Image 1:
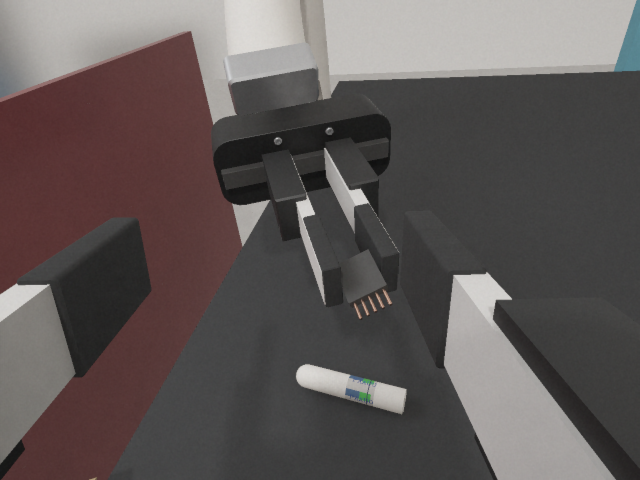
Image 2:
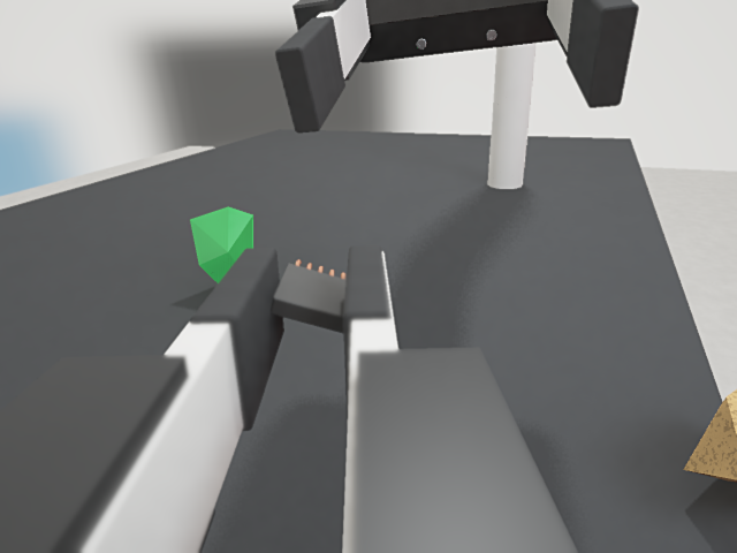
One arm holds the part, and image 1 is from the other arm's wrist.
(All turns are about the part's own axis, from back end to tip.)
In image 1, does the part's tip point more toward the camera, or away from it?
Toward

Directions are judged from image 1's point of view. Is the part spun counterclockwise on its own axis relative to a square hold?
Yes

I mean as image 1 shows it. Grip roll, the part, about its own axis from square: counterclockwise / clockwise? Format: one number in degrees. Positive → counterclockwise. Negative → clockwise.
19

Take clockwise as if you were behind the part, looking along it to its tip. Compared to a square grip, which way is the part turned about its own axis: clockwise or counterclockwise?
Clockwise
